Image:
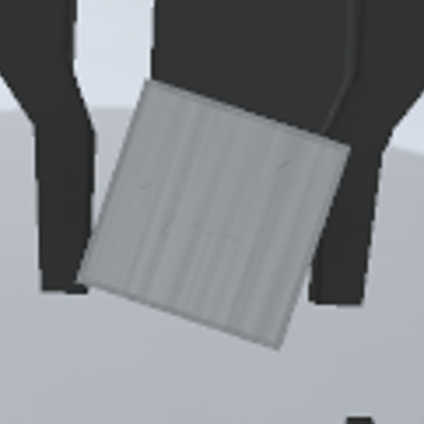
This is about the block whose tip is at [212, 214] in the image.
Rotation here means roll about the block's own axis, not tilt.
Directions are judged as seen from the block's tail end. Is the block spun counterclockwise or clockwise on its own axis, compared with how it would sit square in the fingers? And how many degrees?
16° counterclockwise

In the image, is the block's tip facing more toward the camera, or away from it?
Toward

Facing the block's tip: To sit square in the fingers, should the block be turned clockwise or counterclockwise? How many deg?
16° counterclockwise
